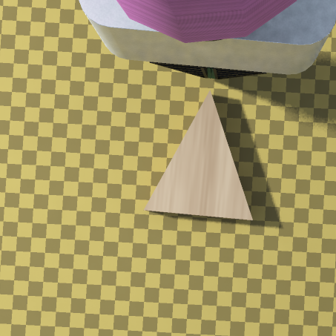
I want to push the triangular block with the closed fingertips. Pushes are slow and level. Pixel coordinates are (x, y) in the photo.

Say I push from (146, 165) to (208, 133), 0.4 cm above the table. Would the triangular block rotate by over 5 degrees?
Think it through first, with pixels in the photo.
In the photo, it goes mostly right.
The center of mass is at (202, 174).
The push's line passes above the center of mass.
Pushing right, above the center of mass, turns it clockwise.
Answer: Yes
